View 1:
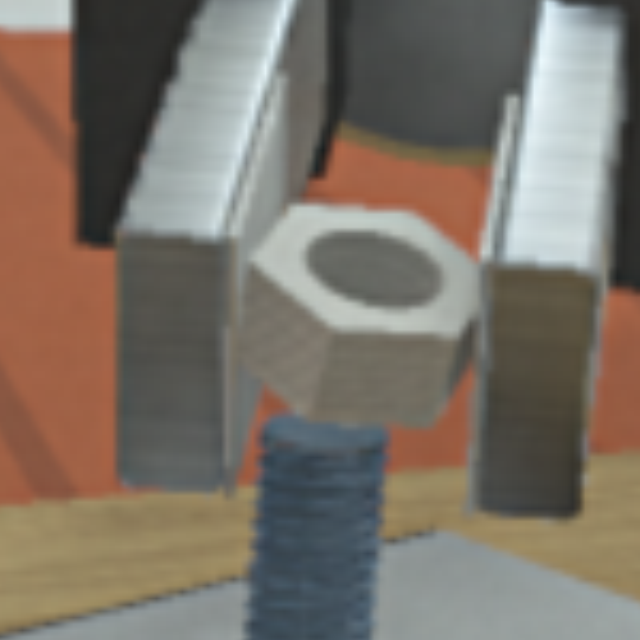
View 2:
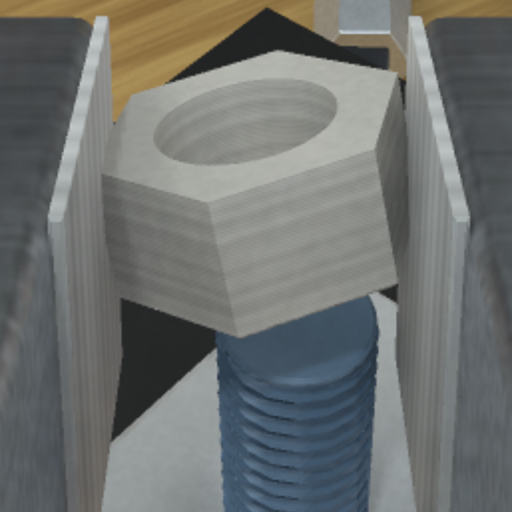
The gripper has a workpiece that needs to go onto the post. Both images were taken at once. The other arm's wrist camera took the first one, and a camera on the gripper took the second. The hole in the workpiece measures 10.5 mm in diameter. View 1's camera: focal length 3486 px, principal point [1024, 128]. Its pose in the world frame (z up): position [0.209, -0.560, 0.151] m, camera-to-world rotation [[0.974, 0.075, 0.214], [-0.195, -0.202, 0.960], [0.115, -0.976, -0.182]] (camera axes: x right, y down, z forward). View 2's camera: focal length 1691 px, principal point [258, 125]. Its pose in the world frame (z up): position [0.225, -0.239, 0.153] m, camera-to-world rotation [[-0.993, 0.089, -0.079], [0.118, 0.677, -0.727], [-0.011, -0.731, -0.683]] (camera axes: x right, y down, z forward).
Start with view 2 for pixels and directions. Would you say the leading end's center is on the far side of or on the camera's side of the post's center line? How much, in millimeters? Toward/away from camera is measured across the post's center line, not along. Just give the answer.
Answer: 0.6 mm to the far side
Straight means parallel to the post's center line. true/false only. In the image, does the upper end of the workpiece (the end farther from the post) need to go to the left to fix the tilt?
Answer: false
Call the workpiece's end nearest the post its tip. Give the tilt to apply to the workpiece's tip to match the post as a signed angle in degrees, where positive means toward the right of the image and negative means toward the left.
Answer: -10.2°
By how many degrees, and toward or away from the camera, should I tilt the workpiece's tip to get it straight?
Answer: 17.3 degrees, away from the camera.
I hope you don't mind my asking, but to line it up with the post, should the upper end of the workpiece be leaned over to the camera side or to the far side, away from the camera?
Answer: Camera side
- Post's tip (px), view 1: [325, 427]
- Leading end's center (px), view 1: [349, 363]
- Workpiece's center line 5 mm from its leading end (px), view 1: [364, 308]
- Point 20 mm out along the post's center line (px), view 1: [346, 166]
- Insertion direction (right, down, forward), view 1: [-0.12, 0.98, 0.18]
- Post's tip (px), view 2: [297, 318]
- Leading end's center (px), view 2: [272, 251]
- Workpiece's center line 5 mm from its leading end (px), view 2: [257, 175]
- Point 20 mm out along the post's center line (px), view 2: [299, 64]
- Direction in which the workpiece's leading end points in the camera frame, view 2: [0.18, 0.89, 0.42]
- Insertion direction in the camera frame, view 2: [0.01, 0.73, 0.68]
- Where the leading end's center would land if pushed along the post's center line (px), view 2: [273, 311]
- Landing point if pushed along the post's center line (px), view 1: [343, 431]
